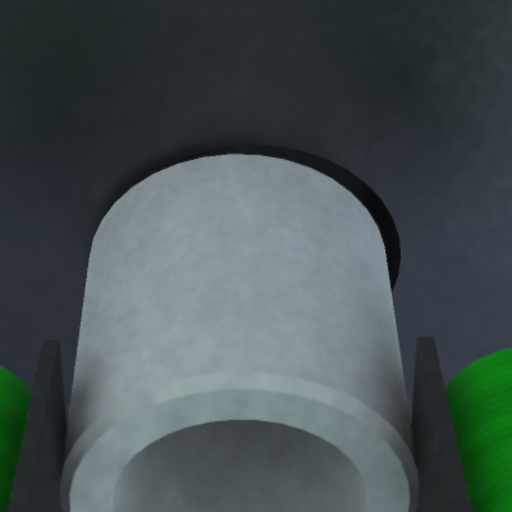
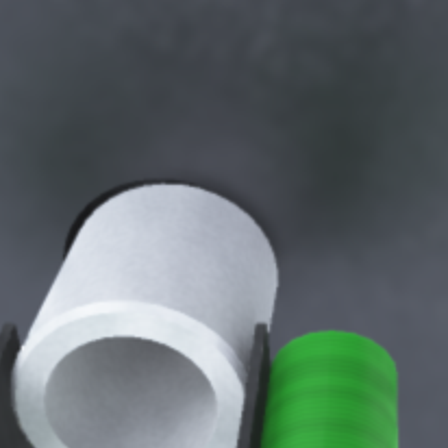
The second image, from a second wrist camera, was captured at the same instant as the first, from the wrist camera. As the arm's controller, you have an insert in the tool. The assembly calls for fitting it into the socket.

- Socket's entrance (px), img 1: x=252, y=262
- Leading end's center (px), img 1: x=237, y=271
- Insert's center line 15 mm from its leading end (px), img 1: x=239, y=411
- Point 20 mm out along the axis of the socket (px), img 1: x=256, y=455
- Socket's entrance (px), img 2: x=166, y=268
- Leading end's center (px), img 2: x=175, y=273
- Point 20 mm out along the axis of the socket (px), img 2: x=129, y=378
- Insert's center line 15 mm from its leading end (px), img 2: x=148, y=354
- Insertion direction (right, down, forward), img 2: [0.00, -0.37, 0.93]
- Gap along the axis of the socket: 1.0 mm
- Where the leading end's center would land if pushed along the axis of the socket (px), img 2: x=176, y=268
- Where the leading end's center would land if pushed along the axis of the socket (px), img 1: x=237, y=262
